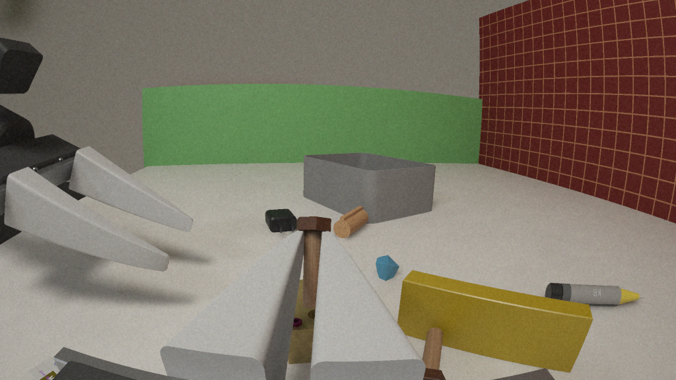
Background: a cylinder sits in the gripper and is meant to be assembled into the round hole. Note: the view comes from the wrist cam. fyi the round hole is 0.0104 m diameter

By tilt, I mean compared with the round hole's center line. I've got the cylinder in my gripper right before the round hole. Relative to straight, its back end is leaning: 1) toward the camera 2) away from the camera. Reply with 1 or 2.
2
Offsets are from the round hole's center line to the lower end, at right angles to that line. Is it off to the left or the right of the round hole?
left
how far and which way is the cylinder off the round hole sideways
3.2 mm left
